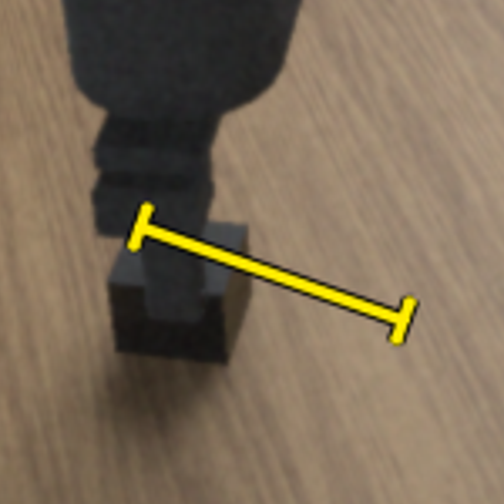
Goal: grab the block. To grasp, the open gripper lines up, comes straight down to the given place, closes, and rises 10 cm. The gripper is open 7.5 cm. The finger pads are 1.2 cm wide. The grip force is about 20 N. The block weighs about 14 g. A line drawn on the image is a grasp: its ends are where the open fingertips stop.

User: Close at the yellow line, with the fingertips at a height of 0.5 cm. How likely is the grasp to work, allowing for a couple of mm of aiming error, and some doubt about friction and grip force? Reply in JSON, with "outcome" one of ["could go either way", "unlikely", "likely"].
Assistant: {"outcome": "unlikely"}
